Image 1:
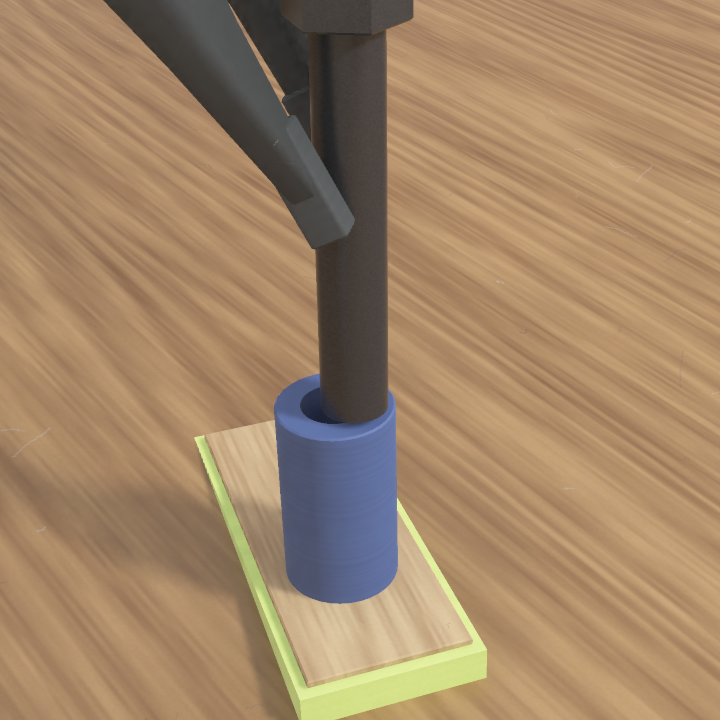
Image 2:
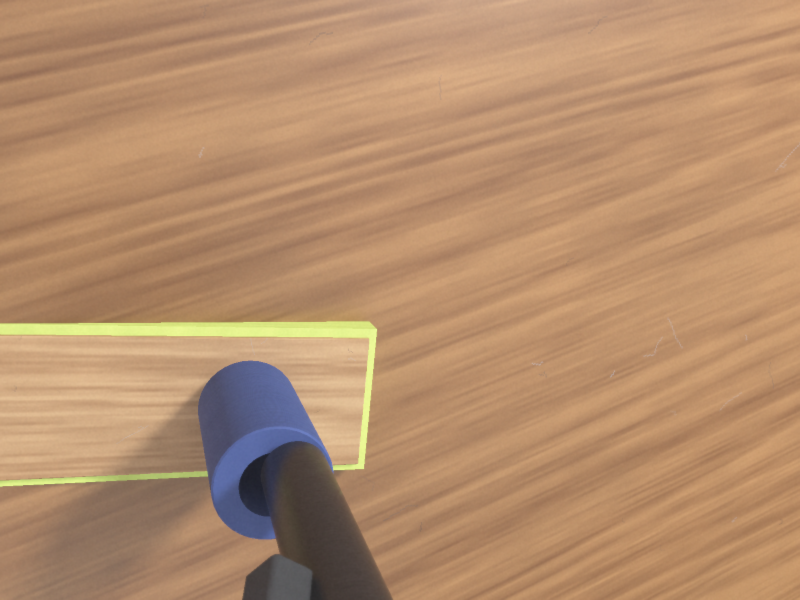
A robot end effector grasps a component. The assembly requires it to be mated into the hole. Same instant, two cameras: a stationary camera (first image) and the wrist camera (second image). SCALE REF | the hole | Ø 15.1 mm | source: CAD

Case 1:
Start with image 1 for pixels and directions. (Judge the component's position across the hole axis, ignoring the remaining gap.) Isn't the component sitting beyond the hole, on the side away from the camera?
No
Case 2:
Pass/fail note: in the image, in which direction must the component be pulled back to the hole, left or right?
Left
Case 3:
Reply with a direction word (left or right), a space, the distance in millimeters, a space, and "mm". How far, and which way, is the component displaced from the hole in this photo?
right 4 mm
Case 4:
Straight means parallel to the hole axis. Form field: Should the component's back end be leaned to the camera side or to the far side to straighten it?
The back end should be leaned 2° to the camera side.
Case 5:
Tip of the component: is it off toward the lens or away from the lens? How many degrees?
Toward the lens, 2°
